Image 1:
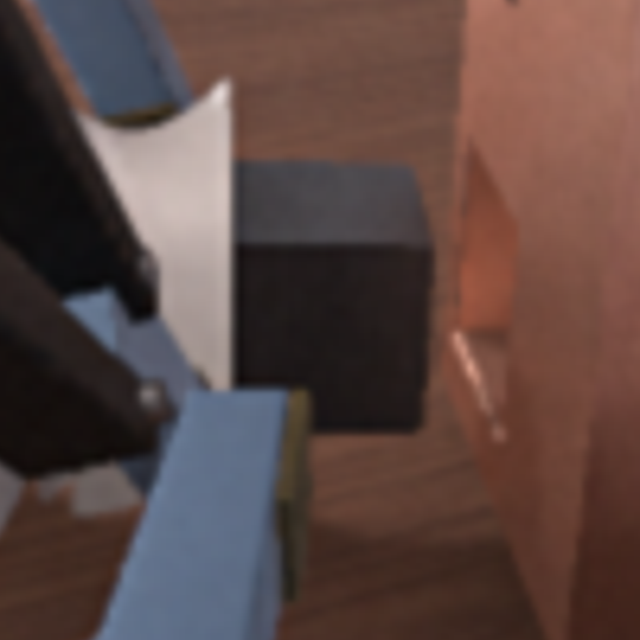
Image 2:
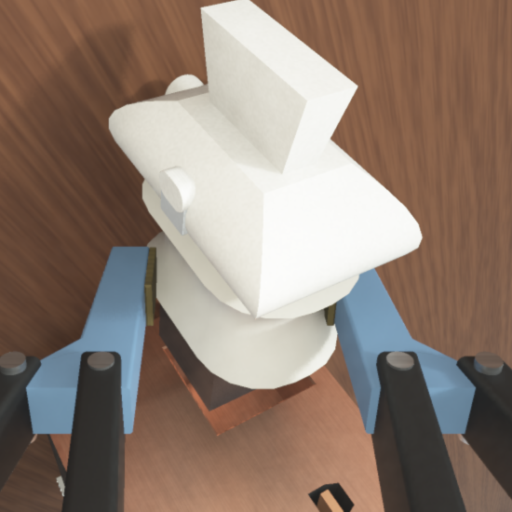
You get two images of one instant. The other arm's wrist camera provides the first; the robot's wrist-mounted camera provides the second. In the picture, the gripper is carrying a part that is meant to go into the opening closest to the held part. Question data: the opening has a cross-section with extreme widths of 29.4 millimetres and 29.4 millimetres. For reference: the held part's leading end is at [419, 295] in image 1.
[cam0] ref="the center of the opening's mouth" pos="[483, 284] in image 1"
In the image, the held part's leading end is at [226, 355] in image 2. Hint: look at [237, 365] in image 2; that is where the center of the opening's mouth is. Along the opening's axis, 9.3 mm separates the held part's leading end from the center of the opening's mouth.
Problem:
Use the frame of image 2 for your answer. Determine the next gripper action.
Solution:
Tilt the part's back end 4° to the left and 2° nearer to the camera, pivoting on its tip. Move the part 3.1 mm to the right and 3.1 mm further from the camera. Then guide it straight in.

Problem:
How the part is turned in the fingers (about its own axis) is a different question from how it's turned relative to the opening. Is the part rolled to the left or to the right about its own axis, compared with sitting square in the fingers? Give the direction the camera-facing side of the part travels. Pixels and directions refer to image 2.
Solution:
right
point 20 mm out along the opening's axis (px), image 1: [331, 289]
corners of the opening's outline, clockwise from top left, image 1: [467, 135], [517, 228], [499, 439], [453, 331]
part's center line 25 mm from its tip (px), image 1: [221, 295]
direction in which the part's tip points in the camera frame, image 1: [0.99, -0.01, 0.14]
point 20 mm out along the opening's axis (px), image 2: [240, 321]
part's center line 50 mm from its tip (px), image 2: [248, 211]
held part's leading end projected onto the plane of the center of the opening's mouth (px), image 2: [225, 374]
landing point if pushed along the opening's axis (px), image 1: [491, 293]

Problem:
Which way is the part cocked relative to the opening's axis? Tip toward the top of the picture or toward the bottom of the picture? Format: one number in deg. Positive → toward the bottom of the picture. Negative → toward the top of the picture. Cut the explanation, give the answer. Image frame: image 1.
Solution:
2
